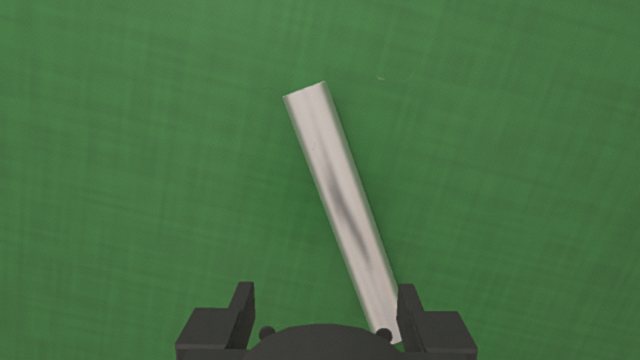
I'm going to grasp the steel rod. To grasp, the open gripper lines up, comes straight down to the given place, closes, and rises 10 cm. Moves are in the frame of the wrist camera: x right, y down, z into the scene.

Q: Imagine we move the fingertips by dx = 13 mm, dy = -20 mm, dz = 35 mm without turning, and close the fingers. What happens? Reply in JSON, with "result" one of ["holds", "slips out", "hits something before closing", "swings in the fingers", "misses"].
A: {"result": "holds"}
